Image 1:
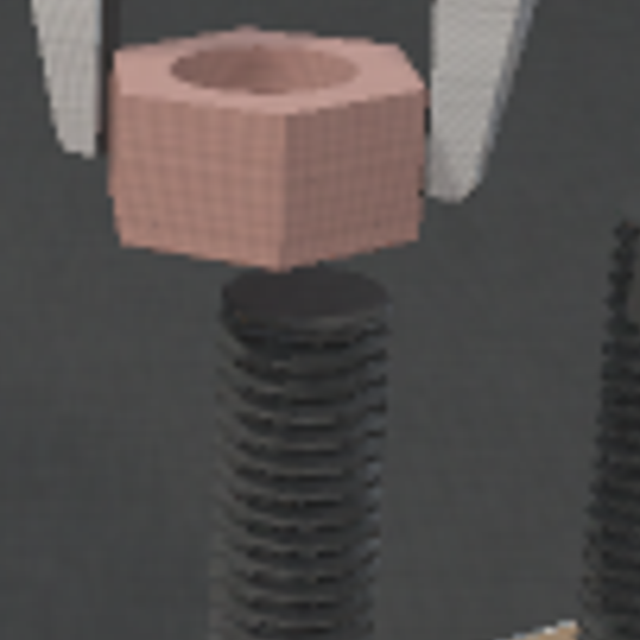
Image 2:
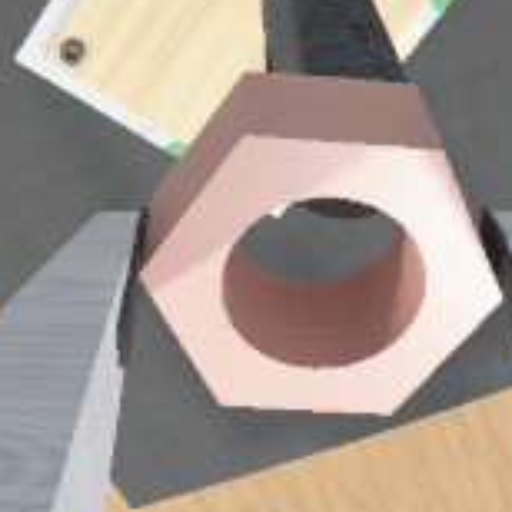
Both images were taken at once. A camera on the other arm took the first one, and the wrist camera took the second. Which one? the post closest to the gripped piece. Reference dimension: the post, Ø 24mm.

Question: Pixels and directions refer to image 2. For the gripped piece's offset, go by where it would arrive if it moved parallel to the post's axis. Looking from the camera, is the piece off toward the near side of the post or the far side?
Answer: Far side

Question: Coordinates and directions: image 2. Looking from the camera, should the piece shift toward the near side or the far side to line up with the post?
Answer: Near side

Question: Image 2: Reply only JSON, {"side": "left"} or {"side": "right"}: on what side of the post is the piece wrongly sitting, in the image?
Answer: {"side": "left"}
